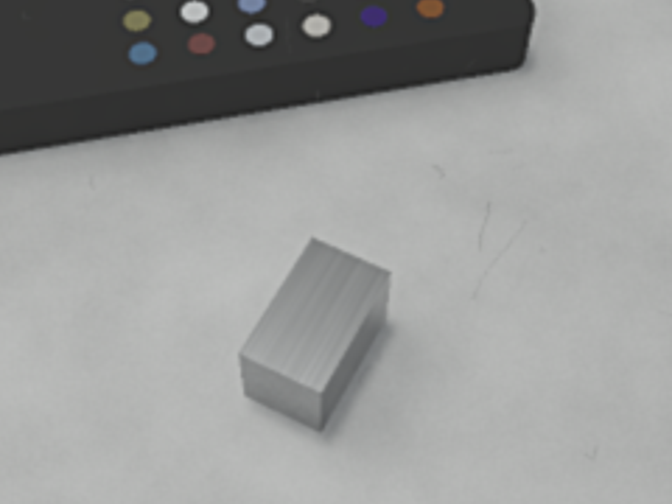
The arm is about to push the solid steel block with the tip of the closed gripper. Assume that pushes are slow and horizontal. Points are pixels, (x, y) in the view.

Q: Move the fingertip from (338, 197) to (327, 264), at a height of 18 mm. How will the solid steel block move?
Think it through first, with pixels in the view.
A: In the view, it goes mostly down.
The center of mass is at (316, 334). Projected to the push's height, it's at (316, 320).
The push's line passes through the center of mass.
Pushing down, through the center of mass, slides it with almost no turn.
Answer: It slides along with almost no turn.
